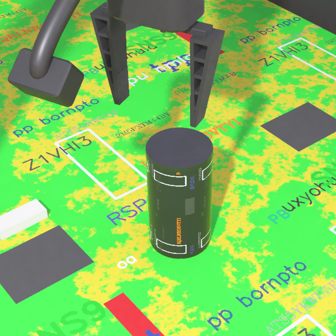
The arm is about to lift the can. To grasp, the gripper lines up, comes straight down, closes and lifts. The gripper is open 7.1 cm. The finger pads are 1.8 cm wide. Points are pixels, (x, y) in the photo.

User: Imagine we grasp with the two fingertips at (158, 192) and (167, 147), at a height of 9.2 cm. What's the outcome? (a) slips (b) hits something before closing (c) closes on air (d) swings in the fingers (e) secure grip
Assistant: e
